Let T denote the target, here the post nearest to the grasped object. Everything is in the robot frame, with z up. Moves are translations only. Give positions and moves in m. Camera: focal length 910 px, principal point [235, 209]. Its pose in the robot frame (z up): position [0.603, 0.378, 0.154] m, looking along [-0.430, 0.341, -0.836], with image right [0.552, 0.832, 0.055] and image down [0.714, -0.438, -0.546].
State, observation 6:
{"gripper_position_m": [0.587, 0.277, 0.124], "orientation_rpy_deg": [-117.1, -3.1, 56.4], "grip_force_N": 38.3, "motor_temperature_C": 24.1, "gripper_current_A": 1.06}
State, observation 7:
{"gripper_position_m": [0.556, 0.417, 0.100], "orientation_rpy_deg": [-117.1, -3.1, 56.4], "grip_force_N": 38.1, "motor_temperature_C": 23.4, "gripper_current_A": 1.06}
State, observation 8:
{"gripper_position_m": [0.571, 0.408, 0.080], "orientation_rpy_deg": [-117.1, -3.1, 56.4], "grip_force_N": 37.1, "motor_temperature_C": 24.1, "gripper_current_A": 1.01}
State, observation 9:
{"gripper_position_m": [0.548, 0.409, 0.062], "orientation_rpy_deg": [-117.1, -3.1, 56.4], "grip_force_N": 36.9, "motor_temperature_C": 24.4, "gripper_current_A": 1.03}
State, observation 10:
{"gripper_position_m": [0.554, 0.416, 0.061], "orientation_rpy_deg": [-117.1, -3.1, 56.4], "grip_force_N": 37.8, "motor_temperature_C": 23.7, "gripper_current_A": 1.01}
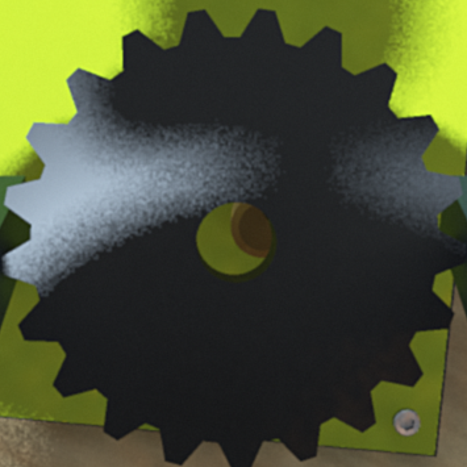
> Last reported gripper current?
1.01 A
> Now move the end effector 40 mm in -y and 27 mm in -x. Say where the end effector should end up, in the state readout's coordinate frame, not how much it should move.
[0.527, 0.376, 0.061]
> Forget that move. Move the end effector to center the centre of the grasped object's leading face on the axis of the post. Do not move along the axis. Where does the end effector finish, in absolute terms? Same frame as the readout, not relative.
[0.556, 0.419, 0.061]
